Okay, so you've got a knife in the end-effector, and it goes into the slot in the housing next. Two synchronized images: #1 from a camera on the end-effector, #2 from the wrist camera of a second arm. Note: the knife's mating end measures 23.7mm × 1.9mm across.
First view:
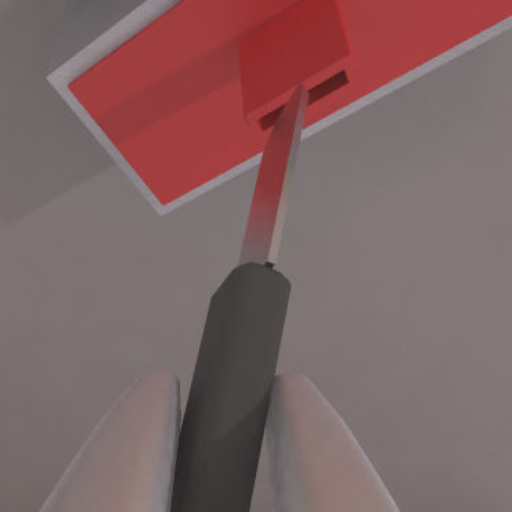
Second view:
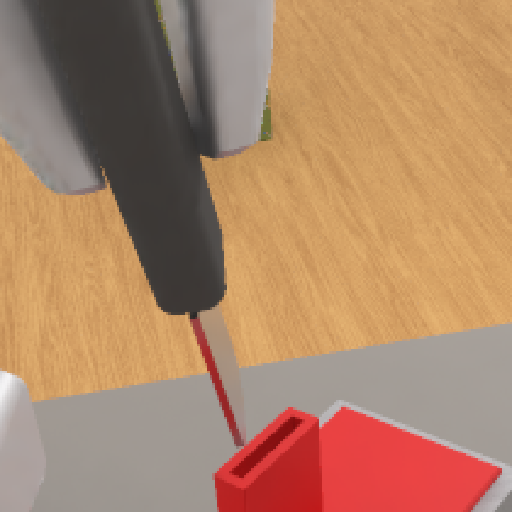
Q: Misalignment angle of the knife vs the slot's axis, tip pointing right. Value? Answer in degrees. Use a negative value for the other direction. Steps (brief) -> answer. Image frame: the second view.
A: Tip at [243, 422]
50 mm back along its center line: [197, 288]
If it were straight, that would be at [224, 236]
The difference has a component of 30.3 px left
At about 4.9 px/mm, that's 30.3 / 4.9 = 6.2 mm
Its back end leans asin(6.2 / 50) = 7° that way, so its tip points right
So: +7

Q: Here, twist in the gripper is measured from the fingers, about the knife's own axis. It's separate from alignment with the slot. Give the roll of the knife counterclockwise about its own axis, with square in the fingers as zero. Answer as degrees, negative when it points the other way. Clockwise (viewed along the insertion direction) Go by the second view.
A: -20

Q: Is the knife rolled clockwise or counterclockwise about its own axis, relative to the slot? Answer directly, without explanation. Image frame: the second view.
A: counterclockwise

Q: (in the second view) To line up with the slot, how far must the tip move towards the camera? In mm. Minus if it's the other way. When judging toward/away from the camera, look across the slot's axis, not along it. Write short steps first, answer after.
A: The second view: tip at [243, 422], slot at [267, 446]
The first view: tip at [288, 103], slot at [301, 102]
Let g be the gap along the axis, d the offset away from the second view's camera, and s the offset to the right in the second view
s ≈ -5.3 mm
In the second view it looks 6.2 mm out along the axis: 0.77 g + 0.64 d + 0.01 s = 6.2
In the first view it looks -0.7 mm out along the axis: 0.5 g - 0.7 d + 0.51 s = -0.7
Solving: g = 6.6 mm, d = 1.8 mm
So: +1.8

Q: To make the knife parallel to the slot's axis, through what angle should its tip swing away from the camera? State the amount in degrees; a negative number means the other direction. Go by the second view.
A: -18

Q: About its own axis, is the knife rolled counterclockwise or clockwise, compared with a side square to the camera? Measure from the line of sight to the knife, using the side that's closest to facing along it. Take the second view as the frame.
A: clockwise

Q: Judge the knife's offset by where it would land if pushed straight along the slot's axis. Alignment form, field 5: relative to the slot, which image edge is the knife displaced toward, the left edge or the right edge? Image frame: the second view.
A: Left edge

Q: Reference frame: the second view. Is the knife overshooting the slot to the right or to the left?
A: left
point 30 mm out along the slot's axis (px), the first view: [313, 170]
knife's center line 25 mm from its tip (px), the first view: [272, 181]
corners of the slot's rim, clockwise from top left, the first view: [256, 120], [344, 69], [349, 82], [262, 131]
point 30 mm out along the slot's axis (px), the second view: [258, 343]
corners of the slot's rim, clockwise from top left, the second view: [228, 472], [291, 415], [304, 420], [241, 478]
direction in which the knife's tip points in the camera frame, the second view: [0.09, 0.51, 0.86]
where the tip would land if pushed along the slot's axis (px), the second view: [245, 443]
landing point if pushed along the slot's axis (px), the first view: [286, 89]

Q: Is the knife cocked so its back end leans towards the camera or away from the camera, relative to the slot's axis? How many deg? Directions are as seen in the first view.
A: 11° away
